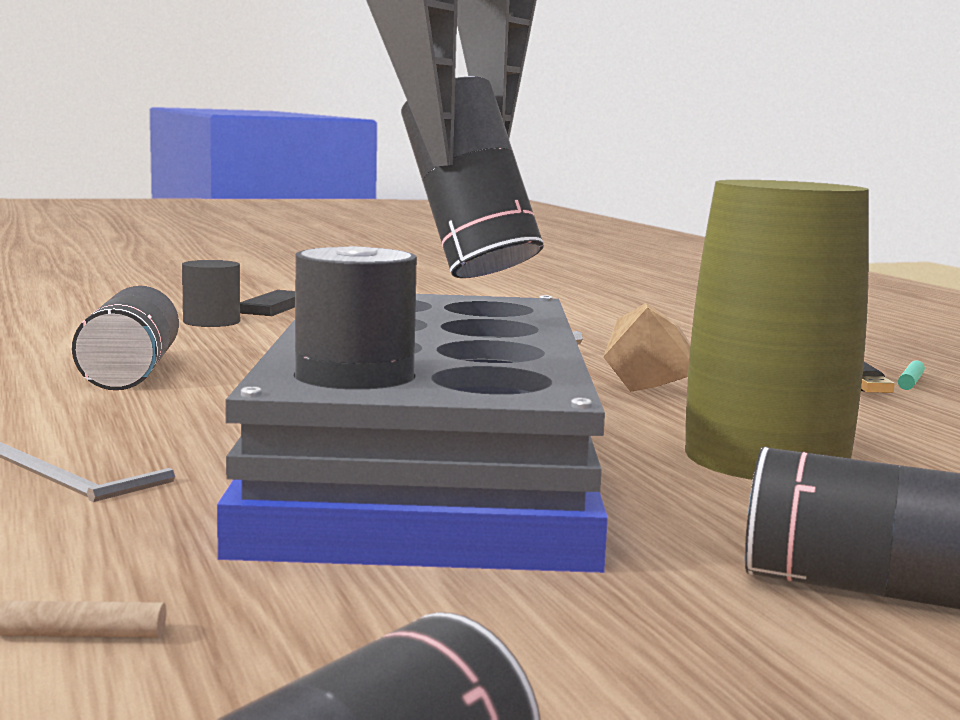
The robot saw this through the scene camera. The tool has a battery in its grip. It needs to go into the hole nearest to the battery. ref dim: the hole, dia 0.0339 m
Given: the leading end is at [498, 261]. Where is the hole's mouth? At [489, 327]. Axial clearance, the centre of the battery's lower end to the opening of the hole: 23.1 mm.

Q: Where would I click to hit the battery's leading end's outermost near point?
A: [492, 250]

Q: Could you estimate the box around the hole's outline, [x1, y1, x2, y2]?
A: [440, 318, 538, 337]

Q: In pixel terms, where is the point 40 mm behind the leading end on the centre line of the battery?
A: [463, 153]

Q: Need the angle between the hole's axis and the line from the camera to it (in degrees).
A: 79.2°

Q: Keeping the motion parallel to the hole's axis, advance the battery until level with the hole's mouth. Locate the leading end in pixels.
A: [495, 327]

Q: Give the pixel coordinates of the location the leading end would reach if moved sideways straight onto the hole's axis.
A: [492, 261]

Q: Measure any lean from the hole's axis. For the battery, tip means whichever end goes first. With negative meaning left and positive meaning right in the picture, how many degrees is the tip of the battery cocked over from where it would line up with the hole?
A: 19.5°

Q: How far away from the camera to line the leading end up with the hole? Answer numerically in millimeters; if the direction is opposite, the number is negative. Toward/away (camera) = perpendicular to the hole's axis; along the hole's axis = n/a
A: -0.3

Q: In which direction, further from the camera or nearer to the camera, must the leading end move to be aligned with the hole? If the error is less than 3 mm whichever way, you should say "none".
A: none

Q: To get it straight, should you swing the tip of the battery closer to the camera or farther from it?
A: farther

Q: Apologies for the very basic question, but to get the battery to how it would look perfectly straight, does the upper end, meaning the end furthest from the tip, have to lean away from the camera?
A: No

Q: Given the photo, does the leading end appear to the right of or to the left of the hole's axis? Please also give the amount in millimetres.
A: Right, 2.0 mm

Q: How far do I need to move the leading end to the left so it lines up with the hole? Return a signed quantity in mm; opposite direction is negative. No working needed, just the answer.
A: 2.0
